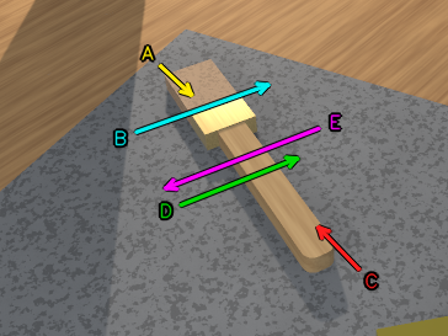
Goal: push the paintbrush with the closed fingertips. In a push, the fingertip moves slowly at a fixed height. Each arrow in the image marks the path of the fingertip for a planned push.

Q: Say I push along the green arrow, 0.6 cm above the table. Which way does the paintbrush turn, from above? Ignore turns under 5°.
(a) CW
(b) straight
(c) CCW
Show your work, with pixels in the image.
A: The push goes from (180, 205) to (297, 158).
In the image, it goes mostly right.
The center of mass is at (237, 141).
The push's line passes below the center of mass.
Pushing right, below the center of mass, turns it counterclockwise.
Answer: c
